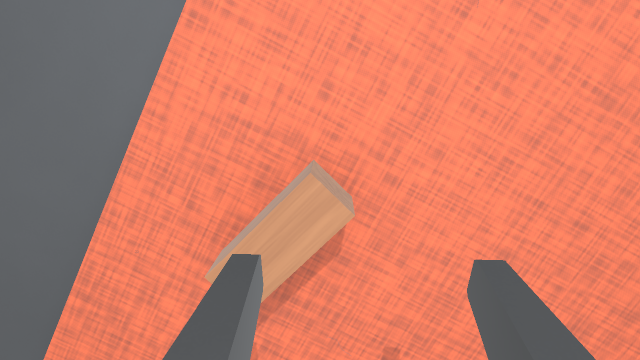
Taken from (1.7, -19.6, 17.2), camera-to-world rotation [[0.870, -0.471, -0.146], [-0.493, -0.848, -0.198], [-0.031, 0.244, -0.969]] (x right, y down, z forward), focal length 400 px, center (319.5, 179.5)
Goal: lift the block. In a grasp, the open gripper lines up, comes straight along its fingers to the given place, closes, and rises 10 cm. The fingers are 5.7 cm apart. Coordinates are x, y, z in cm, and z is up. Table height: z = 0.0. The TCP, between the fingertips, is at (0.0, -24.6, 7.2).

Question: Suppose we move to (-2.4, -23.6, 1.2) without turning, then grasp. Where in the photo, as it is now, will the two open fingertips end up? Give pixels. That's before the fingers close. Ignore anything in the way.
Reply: (224, 211) and (358, 214)

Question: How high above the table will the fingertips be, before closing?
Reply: 1.2 cm

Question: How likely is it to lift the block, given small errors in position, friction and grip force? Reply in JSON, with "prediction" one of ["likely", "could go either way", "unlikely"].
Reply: {"prediction": "likely"}
